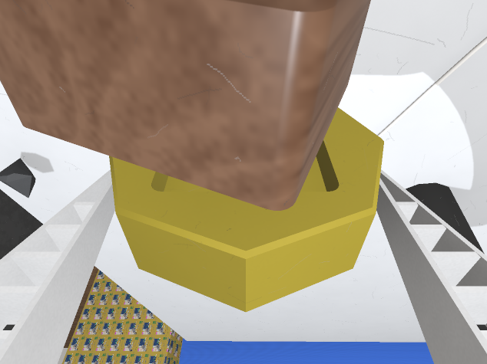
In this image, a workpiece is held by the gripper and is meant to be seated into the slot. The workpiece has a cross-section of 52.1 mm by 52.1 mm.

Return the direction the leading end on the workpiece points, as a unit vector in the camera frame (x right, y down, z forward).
[-0.04, 0.76, 0.65]

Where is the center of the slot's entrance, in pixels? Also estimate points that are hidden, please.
[245, 138]

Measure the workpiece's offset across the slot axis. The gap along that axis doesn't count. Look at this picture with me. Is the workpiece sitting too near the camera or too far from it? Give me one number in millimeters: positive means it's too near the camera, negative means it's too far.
+25.4 mm

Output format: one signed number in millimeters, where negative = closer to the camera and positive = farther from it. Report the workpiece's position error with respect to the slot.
-25.4

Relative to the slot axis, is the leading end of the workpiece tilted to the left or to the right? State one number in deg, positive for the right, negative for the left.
-2

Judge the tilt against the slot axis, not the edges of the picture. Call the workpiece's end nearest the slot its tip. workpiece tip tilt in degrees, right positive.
-2

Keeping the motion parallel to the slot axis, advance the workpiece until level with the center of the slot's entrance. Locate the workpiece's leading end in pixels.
[218, 189]

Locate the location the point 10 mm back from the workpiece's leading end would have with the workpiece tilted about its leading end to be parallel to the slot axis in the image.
[206, 51]

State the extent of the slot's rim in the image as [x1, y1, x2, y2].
[148, 103, 341, 191]

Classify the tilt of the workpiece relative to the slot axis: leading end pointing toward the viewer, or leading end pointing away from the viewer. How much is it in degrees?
0°

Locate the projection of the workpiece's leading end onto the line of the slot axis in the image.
[245, 58]

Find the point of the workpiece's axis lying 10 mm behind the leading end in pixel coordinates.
[208, 51]

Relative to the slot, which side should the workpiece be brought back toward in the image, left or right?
Right

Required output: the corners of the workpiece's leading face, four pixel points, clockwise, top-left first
[13, 123], [176, 47], [349, 80], [289, 216]

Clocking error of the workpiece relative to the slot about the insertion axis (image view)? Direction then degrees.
CW 24 deg

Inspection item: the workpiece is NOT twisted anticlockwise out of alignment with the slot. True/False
True
